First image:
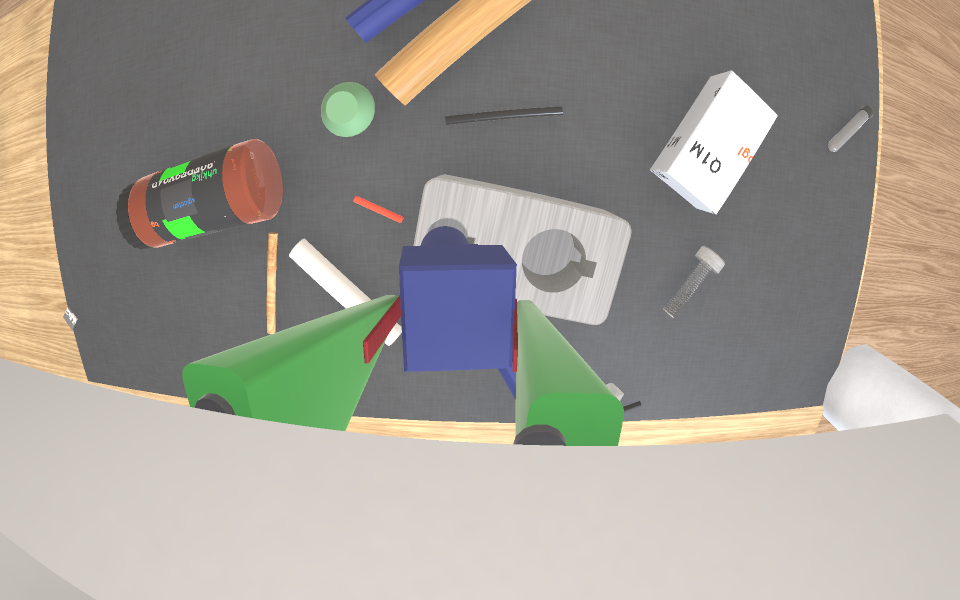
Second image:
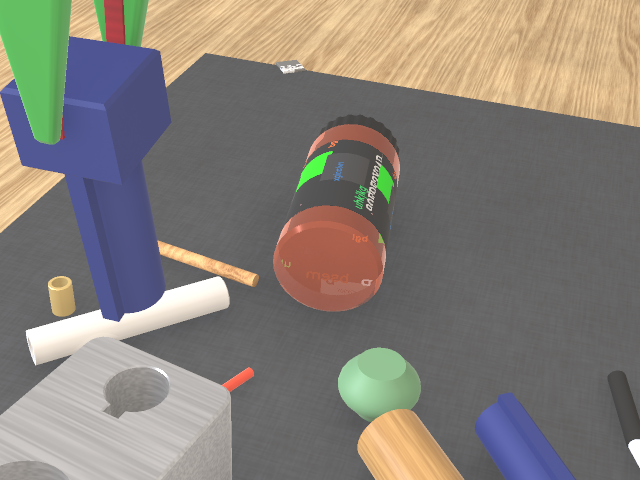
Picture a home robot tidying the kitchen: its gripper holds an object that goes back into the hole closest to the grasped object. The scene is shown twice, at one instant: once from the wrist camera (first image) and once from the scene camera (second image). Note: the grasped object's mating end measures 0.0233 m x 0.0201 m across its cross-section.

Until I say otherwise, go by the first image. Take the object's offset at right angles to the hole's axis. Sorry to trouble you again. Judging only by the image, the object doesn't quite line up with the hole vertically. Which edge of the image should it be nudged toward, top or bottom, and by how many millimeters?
Bottom, 3.6 mm

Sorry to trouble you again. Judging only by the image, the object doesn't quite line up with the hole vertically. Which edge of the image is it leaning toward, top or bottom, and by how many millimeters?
Top, 3.6 mm

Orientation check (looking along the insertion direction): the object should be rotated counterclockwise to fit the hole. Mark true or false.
False

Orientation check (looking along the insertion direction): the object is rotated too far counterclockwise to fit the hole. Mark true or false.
True

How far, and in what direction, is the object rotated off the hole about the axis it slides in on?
11 degrees counterclockwise

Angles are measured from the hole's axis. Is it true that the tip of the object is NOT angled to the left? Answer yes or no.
no

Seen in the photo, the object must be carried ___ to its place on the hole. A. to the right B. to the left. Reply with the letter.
B
